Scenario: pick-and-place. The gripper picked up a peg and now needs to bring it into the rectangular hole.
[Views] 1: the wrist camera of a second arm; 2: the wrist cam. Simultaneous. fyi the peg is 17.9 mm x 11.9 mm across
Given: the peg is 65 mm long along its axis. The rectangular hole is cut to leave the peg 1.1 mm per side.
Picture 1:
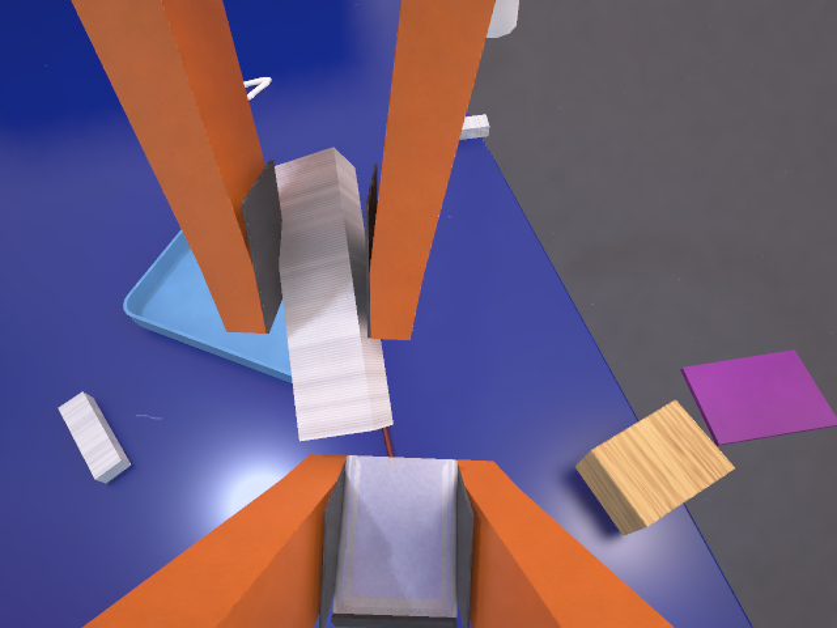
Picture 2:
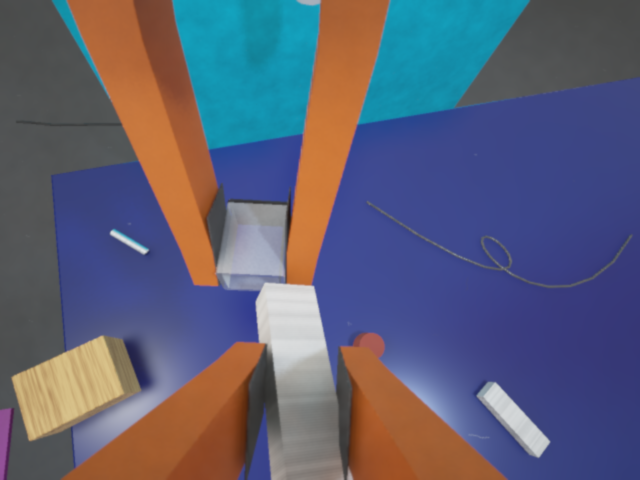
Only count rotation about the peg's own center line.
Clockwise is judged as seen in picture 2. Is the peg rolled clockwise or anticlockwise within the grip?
Clockwise

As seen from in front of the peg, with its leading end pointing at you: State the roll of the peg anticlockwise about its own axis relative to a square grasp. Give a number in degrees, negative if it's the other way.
19
